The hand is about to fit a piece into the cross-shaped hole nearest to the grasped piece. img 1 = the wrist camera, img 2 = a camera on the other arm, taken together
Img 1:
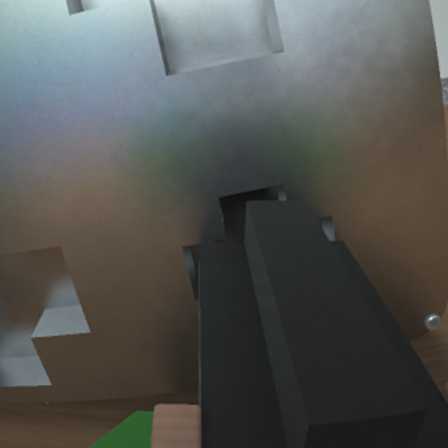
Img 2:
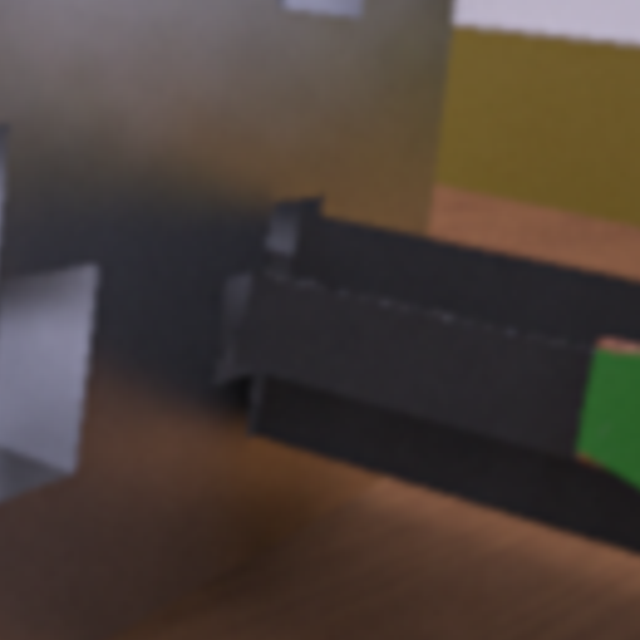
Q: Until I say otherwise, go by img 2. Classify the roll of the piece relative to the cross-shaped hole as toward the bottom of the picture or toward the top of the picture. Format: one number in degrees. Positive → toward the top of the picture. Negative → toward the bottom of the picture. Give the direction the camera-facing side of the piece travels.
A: 12
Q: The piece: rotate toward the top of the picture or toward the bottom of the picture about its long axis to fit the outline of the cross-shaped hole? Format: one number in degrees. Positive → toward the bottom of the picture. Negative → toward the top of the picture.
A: 12
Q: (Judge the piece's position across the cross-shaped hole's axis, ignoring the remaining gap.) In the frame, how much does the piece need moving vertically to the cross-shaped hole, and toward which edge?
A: 1.3 mm, toward the top edge
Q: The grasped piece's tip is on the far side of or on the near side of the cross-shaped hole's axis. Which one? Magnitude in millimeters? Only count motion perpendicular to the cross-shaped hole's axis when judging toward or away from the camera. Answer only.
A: Far side, 2.0 mm
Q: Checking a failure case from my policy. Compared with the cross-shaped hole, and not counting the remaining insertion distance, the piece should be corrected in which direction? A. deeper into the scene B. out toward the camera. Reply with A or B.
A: B
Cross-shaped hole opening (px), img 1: (262, 259)
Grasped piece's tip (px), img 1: (270, 267)
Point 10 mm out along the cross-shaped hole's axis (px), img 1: (268, 278)
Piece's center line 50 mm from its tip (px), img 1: (311, 406)
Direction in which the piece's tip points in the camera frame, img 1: [0.03, -0.20, 0.98]
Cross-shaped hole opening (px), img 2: (286, 313)
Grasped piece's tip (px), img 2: (299, 324)
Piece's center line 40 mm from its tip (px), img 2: (522, 381)
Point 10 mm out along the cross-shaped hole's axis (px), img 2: (338, 326)
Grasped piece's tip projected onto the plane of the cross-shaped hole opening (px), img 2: (290, 322)
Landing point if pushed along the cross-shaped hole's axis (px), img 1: (269, 264)
